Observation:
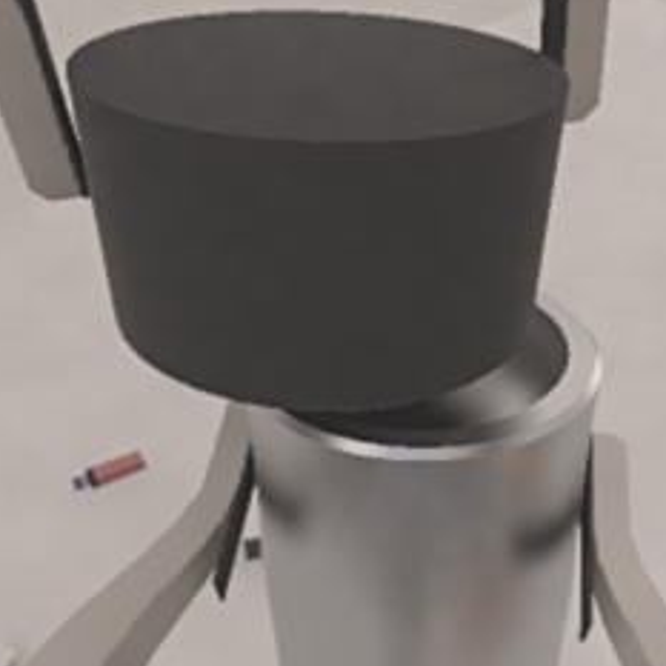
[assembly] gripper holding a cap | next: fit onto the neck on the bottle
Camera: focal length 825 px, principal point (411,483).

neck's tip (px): (421,342)
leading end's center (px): (328,295)
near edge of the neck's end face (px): (433,448)
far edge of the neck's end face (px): (412,265)
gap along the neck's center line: 5.5 mm
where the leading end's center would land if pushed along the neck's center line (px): (331,330)

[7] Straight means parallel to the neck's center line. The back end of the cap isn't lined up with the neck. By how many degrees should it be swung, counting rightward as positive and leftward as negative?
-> -3°

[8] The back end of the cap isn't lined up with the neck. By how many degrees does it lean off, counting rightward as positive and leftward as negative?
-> +3°

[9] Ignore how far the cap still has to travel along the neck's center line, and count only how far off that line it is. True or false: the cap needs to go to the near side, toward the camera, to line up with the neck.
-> True

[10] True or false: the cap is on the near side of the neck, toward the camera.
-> False
